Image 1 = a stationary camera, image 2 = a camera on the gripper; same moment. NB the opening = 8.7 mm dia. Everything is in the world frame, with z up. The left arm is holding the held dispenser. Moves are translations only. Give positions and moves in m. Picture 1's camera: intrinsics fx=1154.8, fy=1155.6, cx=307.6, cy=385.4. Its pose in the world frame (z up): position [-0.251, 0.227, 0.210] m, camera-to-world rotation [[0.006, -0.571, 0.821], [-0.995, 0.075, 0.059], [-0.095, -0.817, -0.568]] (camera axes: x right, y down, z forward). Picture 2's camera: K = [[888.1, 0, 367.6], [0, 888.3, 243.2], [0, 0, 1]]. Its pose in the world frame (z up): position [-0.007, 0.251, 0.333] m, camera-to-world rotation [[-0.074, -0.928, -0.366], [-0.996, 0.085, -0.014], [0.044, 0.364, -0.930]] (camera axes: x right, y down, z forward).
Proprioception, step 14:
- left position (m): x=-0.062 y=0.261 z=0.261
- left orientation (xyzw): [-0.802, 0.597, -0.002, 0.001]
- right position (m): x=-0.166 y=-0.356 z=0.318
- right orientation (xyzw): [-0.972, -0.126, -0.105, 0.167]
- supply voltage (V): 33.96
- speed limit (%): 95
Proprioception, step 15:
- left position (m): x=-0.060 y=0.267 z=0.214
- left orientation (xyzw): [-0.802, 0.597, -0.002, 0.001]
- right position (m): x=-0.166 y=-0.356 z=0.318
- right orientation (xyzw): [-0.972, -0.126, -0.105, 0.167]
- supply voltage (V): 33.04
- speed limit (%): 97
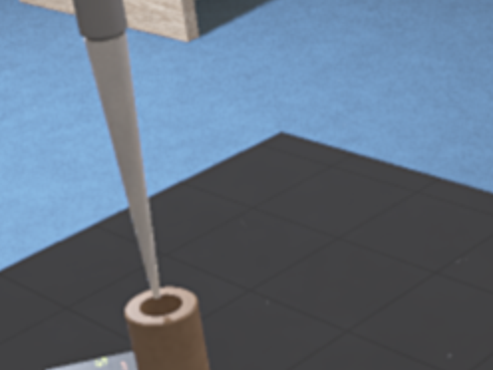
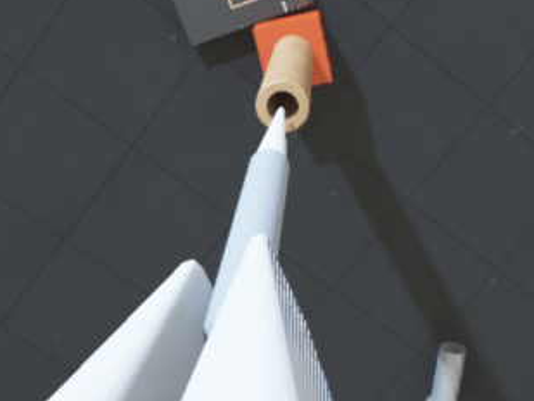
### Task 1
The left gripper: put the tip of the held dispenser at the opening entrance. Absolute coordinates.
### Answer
x=-0.059 y=0.267 z=0.212
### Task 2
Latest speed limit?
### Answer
97%
